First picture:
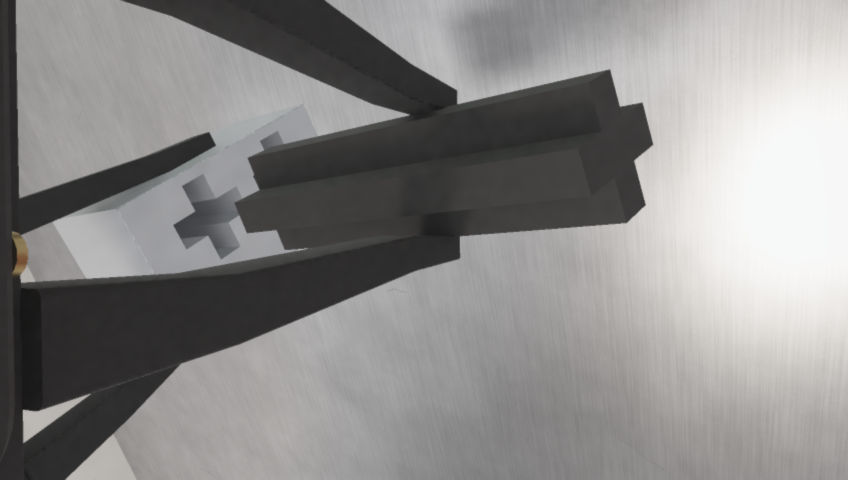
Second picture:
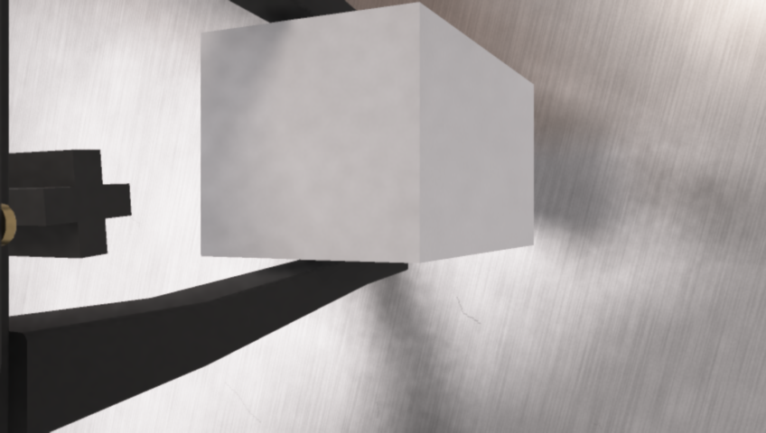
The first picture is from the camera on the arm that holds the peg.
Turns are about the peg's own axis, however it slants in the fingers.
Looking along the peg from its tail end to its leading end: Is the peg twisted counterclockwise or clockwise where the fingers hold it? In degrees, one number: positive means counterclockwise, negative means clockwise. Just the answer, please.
+24
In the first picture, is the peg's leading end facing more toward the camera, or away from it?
Away
